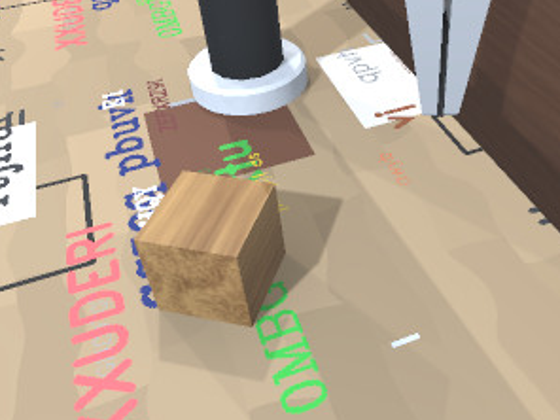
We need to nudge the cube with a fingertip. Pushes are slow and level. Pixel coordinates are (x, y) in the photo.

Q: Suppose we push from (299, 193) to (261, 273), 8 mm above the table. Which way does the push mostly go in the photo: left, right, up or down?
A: down

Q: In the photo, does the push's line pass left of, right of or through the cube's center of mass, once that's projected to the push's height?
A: Right of it

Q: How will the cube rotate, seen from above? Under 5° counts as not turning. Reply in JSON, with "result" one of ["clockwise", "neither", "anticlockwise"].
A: {"result": "clockwise"}
